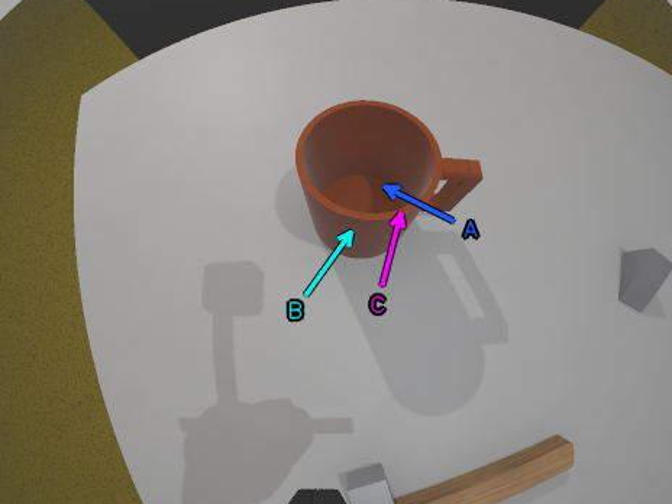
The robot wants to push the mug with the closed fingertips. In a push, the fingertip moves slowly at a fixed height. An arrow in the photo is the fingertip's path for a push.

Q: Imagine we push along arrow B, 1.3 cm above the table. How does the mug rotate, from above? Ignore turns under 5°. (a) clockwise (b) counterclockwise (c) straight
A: c
